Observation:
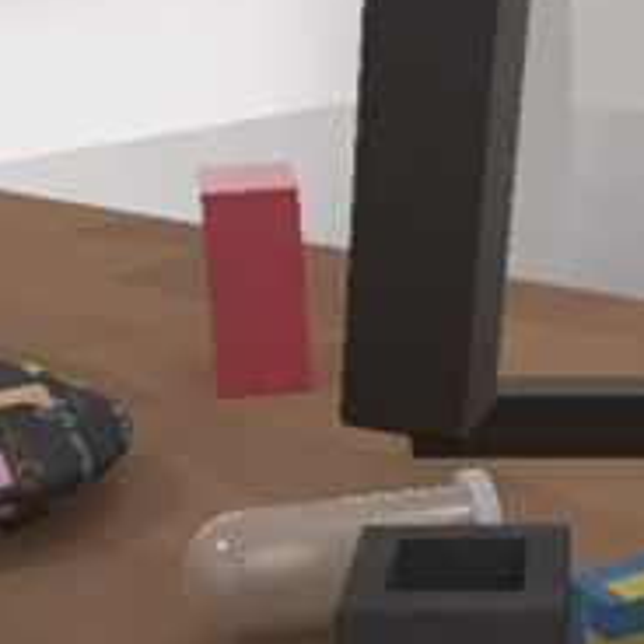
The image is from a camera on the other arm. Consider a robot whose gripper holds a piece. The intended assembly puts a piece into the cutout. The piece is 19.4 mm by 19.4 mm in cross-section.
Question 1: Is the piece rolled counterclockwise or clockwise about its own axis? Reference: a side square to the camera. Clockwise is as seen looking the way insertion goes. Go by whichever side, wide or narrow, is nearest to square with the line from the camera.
Clockwise

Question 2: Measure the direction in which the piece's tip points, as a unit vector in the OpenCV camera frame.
[-0.07, 0.93, 0.35]

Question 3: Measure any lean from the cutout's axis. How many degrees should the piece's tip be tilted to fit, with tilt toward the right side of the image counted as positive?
6°

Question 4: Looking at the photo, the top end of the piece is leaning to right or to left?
right

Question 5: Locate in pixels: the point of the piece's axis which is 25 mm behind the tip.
(430, 261)

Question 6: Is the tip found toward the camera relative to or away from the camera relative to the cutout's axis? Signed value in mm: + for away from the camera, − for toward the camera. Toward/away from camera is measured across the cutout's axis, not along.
0.2

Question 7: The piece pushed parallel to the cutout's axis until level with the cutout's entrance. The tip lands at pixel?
(425, 564)

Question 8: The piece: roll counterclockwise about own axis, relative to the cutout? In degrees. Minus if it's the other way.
-11

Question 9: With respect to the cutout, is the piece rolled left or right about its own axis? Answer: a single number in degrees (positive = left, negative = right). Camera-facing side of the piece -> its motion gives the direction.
11

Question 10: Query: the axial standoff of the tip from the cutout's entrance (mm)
24.6 mm

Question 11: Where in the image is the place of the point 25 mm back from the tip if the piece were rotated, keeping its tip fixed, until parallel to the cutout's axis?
(411, 260)

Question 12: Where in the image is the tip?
(418, 418)

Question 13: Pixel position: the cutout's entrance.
(458, 563)

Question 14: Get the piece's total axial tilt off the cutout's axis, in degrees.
7°

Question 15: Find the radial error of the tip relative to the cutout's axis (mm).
5.2 mm
